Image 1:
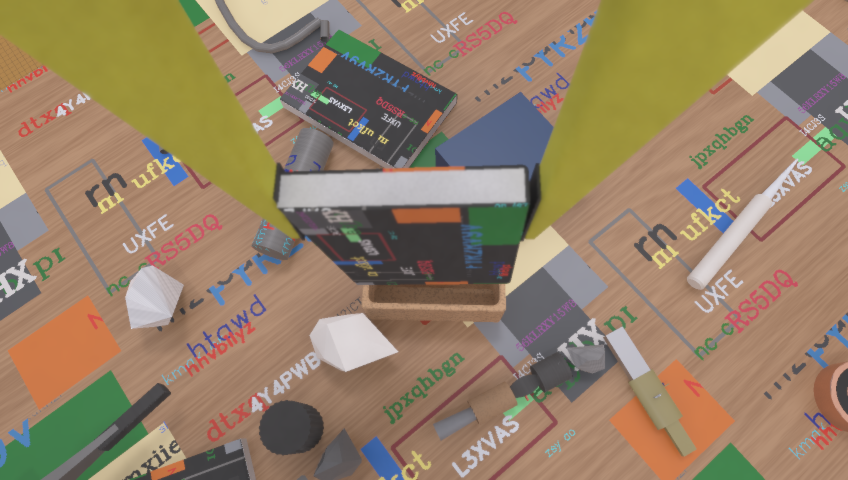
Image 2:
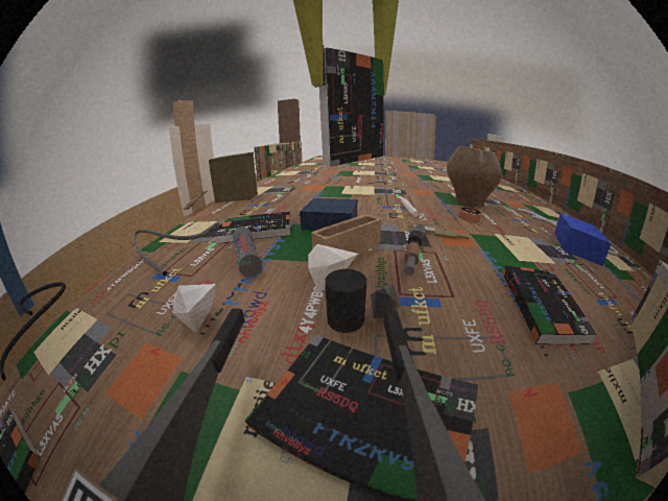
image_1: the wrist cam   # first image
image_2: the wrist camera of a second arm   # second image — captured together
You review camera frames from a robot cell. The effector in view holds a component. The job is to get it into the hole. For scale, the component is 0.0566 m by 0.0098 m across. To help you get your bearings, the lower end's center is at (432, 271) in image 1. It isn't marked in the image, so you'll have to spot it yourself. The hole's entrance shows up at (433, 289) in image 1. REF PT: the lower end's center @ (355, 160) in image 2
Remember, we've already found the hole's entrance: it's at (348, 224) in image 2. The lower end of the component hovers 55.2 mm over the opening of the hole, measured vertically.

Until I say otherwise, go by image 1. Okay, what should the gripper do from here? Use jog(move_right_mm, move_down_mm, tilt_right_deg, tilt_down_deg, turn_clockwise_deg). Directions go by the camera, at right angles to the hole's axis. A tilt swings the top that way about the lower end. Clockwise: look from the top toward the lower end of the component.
jog(0.2, -7.2, 4, -3, 1)
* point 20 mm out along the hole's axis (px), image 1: (433, 277)
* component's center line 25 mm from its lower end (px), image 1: (425, 253)
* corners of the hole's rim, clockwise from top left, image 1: (369, 273), (499, 276), (499, 305), (367, 302)
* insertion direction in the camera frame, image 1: [0.03, 0.33, 0.94]
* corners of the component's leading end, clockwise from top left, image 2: (322, 165), (374, 155), (383, 156), (331, 166)
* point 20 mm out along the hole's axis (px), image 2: (348, 202)
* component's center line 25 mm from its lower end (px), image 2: (355, 127)
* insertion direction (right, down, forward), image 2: [0.02, 0.87, 0.50]
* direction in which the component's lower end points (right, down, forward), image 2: [0.03, 0.82, 0.57]
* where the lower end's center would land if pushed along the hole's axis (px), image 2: (355, 226)
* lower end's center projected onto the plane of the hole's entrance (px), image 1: (433, 304)

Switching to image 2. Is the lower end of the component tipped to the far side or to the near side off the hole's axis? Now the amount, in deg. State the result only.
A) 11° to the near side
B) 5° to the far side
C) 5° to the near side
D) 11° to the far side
B

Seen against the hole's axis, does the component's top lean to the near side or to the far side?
near side
